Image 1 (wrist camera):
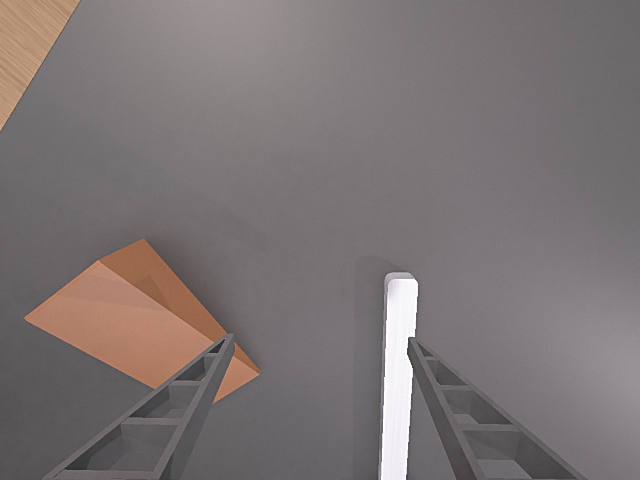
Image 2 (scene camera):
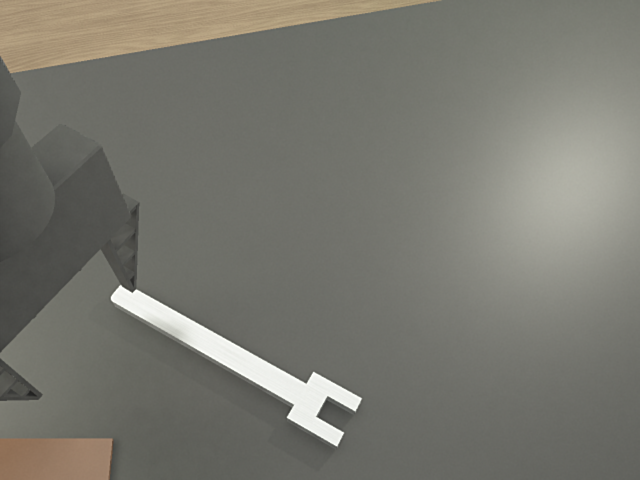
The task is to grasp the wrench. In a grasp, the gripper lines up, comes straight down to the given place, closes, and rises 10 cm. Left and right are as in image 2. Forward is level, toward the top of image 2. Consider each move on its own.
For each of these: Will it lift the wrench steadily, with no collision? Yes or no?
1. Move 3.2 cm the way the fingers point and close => No
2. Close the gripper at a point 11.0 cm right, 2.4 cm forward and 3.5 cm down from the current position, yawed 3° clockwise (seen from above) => Yes
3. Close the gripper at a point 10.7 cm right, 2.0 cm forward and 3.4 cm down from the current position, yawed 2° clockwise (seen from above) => Yes
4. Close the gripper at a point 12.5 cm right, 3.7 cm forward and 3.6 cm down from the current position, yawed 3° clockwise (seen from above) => No
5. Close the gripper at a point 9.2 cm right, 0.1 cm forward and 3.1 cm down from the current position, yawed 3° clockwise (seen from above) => Yes
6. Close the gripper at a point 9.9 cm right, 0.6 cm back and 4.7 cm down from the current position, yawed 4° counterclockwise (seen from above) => No
